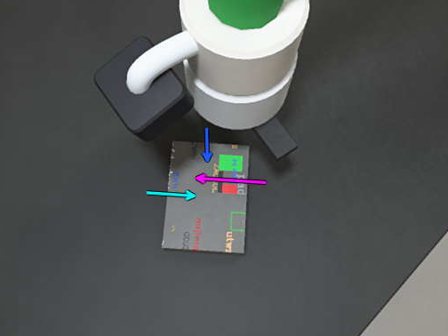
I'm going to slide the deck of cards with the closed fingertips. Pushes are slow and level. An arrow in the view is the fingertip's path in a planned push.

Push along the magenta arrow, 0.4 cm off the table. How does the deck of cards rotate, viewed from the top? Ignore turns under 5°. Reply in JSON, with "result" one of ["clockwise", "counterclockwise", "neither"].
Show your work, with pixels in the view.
The push goes from (265, 182) to (197, 178).
In the view, it goes mostly left.
The center of mass is at (207, 198).
The push's line passes above the center of mass.
Pushing left, above the center of mass, turns it counterclockwise.
Answer: {"result": "counterclockwise"}
